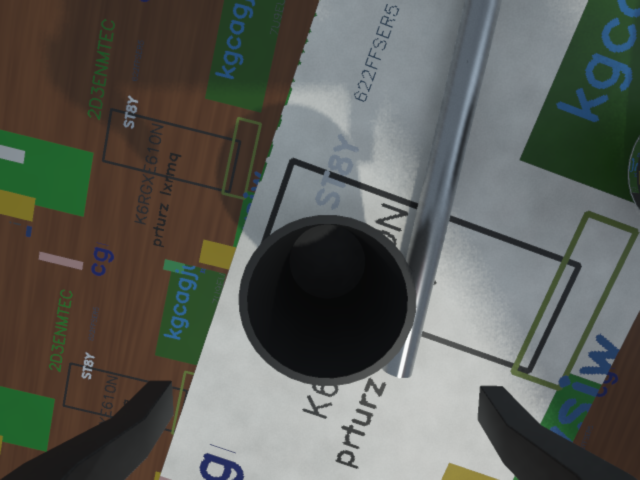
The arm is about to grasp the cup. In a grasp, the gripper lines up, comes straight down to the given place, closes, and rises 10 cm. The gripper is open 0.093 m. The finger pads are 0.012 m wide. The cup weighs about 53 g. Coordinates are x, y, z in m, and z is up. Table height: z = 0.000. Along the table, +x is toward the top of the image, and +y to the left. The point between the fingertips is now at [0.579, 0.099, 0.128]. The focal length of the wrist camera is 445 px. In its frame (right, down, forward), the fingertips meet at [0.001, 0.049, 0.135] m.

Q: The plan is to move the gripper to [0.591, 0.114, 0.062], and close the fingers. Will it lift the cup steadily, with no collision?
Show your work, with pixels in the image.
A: Open fingertips: [188, 297] and [396, 299]
Their height above the table: 0.062 m
Way in: a finger hits the cup at [407, 299].
Answer: No
